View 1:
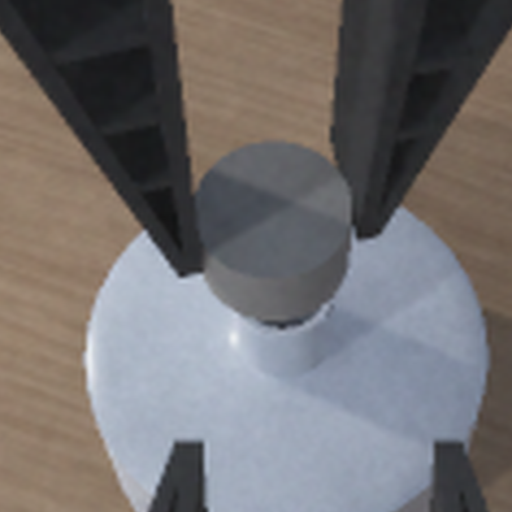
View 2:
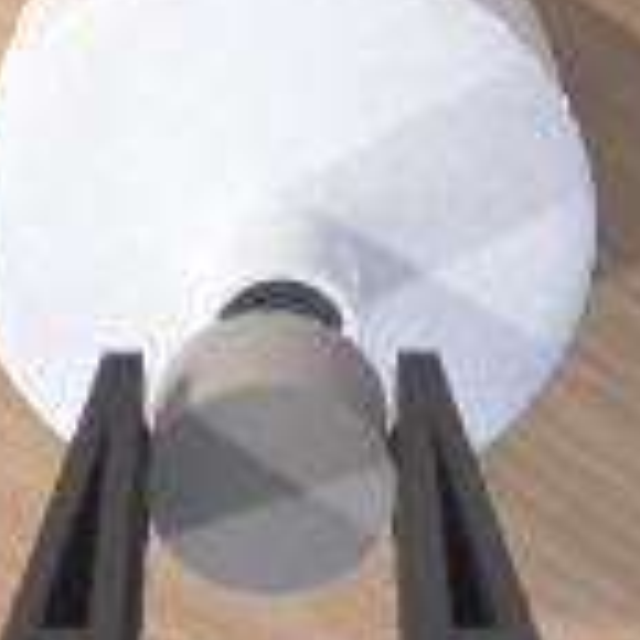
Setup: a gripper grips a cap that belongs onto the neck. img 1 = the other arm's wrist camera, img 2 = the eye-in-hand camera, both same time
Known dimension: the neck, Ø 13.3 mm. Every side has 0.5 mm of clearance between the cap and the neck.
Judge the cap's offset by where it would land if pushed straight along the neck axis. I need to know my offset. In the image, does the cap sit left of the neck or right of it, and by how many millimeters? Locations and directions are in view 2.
Left of it, 0.9 mm
